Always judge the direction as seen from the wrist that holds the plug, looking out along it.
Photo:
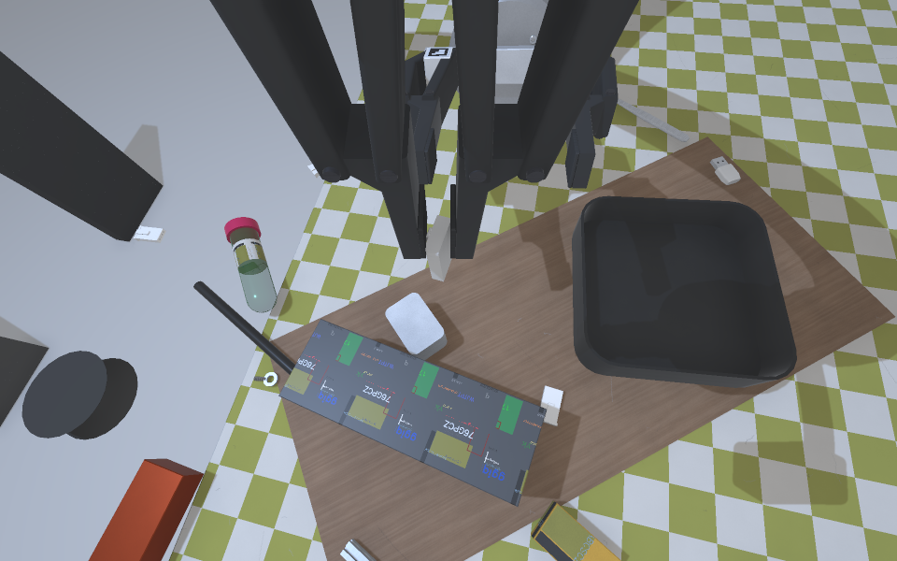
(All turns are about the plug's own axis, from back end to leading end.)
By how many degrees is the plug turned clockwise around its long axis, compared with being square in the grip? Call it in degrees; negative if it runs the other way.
+18
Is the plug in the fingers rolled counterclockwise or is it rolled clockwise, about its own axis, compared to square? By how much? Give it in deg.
Clockwise, 18 degrees
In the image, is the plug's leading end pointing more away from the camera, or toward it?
Away
